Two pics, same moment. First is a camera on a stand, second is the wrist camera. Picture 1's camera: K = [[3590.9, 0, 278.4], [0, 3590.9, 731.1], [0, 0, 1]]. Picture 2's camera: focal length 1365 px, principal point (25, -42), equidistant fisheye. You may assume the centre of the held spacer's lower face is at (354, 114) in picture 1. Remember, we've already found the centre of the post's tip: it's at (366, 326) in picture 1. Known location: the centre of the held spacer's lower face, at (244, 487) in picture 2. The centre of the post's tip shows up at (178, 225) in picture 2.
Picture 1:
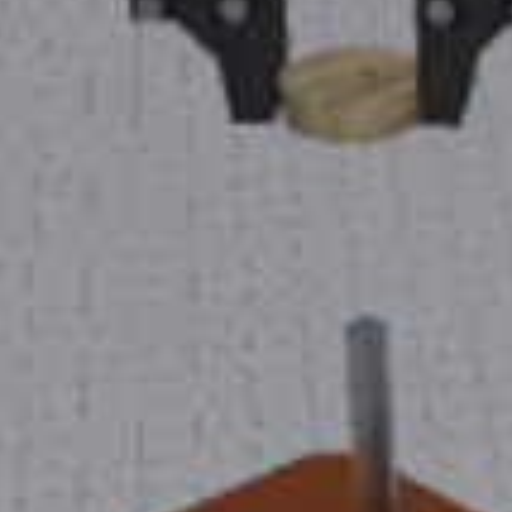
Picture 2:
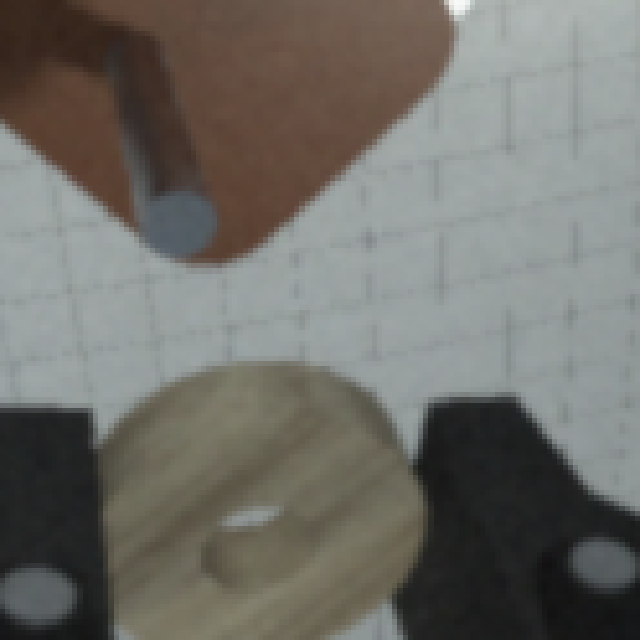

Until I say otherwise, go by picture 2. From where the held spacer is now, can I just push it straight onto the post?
Yes. It's lined up and straight, so push it straight on.
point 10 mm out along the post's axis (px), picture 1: (363, 277)
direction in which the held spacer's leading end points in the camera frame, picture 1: [0.06, 0.83, 0.55]
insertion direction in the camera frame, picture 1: [0.06, 0.83, 0.55]
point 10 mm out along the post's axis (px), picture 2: (191, 275)
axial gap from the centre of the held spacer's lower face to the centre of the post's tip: 42.2 mm
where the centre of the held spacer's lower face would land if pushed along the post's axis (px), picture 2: (178, 226)
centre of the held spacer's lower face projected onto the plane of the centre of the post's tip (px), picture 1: (366, 326)

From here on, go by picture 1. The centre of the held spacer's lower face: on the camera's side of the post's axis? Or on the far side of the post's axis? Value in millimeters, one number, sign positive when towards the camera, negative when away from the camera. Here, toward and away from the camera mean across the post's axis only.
-0.2
